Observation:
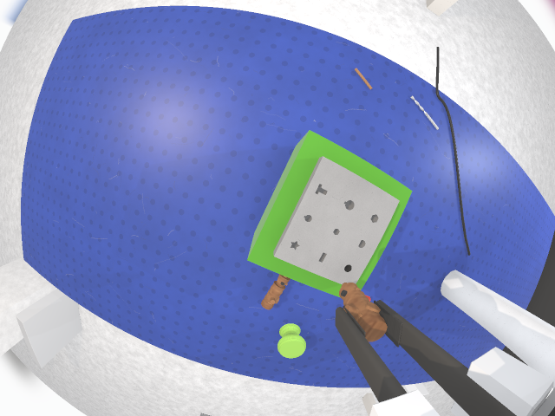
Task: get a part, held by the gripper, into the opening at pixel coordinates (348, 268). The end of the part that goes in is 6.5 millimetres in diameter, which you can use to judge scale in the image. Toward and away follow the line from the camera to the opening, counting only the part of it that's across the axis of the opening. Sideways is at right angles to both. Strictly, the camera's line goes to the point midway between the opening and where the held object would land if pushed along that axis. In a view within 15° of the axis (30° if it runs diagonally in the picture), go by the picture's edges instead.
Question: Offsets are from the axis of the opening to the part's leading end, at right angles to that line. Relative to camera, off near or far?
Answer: Far

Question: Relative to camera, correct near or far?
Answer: Near

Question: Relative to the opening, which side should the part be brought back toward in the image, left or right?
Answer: Right

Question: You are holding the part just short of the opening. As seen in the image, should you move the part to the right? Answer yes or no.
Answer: Yes
